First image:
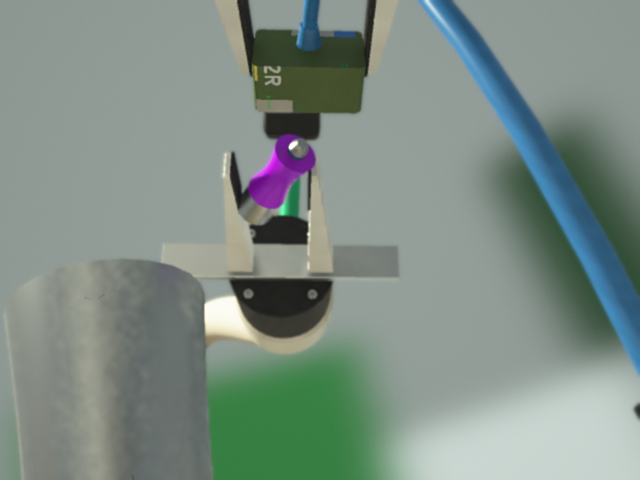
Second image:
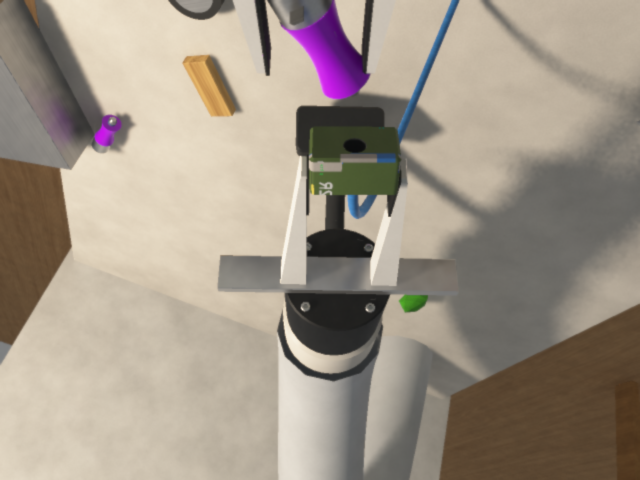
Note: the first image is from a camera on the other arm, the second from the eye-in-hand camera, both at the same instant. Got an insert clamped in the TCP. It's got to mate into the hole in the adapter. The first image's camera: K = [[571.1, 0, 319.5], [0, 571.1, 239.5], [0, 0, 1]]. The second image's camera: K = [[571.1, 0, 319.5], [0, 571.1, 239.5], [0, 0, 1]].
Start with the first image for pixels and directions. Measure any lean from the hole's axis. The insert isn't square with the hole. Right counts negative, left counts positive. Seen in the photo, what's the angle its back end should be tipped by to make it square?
-25°
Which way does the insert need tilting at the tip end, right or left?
Left
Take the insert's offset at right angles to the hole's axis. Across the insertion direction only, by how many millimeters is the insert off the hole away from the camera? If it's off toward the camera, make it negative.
+6 mm
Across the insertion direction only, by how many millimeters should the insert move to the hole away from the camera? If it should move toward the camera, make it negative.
-6 mm
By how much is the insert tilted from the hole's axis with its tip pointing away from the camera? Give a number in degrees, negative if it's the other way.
-11
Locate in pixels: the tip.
(302, 143)
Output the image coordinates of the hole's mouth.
(308, 91)
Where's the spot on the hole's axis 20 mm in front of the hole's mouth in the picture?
(307, 142)
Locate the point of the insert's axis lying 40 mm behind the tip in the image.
(260, 200)
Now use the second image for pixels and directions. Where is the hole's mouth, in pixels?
(354, 145)
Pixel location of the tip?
(353, 91)
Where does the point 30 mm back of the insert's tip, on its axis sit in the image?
(310, 15)
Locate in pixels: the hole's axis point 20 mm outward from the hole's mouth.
(357, 95)
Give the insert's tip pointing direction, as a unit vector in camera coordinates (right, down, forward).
[0.43, 0.47, 0.77]
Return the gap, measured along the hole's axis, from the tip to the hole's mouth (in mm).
25 mm
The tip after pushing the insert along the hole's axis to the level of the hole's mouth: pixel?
(350, 155)
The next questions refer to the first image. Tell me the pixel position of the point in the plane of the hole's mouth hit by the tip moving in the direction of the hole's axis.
(303, 80)
